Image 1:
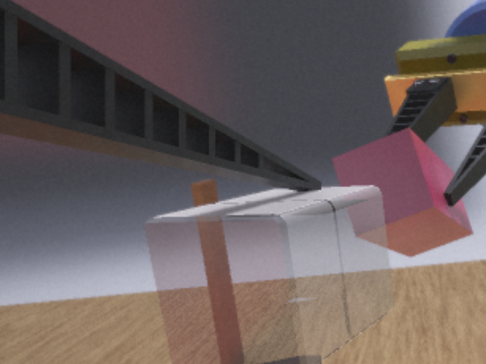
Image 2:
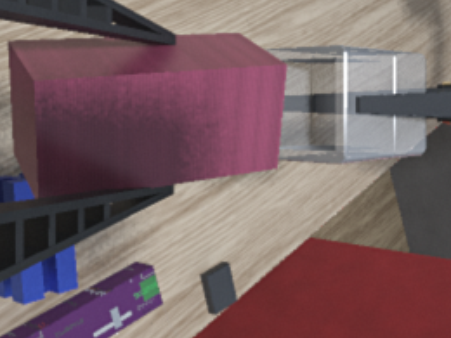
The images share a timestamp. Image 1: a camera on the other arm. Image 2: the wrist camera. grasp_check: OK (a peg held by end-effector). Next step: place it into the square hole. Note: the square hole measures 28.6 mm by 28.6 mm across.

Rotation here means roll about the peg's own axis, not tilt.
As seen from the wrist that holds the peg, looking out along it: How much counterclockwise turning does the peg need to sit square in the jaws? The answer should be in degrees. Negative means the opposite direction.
21

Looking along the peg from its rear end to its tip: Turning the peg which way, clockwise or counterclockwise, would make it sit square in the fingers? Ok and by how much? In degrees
counterclockwise, 21 deg
